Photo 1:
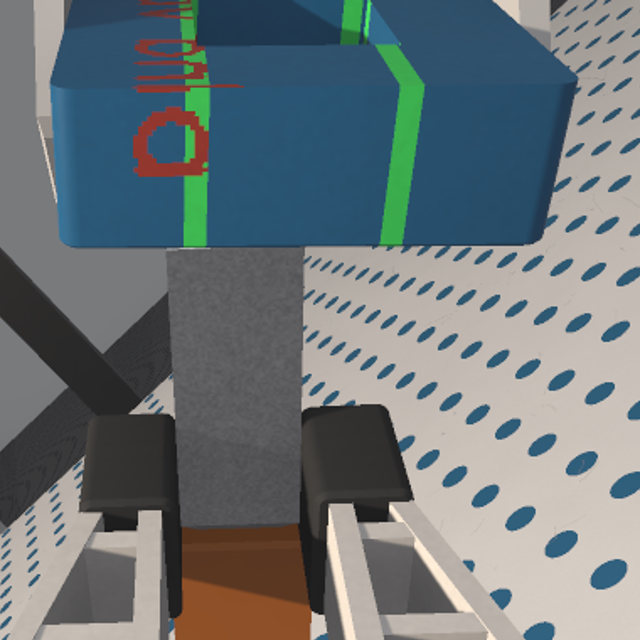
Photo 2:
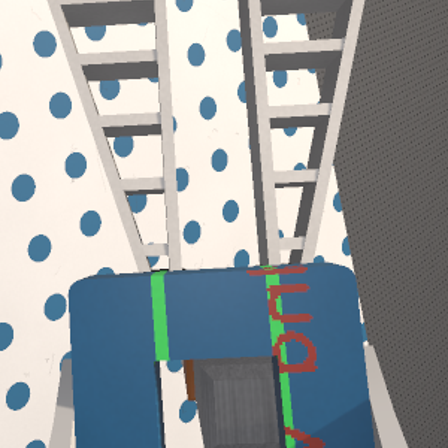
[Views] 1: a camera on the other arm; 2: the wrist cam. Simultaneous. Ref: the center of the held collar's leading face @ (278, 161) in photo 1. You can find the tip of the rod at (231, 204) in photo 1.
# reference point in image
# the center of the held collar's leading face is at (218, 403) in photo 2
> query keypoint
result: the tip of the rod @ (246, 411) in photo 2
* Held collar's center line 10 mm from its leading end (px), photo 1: (286, 42)
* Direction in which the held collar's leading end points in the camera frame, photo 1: [0.02, 0.81, 0.58]
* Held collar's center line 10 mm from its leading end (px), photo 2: (220, 420)
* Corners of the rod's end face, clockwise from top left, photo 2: (213, 380), (275, 378), (279, 442), (217, 444)
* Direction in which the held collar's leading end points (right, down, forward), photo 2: [0.12, 0.17, 0.98]
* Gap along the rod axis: 4.5 mm
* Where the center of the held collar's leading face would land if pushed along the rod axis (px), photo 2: (216, 394)
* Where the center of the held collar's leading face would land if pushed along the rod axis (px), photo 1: (278, 211)

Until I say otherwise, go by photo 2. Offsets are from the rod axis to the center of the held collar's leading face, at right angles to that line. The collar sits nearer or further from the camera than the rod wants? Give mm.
Nearer, 3.4 mm.

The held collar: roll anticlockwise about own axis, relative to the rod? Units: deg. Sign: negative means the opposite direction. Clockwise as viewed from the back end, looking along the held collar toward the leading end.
1

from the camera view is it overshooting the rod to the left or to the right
to the left

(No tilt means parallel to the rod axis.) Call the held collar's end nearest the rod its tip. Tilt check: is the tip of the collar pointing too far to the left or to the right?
right

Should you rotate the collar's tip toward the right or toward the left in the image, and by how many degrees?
Toward the left, 2°

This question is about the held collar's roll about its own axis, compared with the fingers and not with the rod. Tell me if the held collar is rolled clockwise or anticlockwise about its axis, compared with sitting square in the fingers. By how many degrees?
0 deg

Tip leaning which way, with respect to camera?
Away from the camera.

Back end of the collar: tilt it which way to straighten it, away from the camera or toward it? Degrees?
Away from the camera, 4°
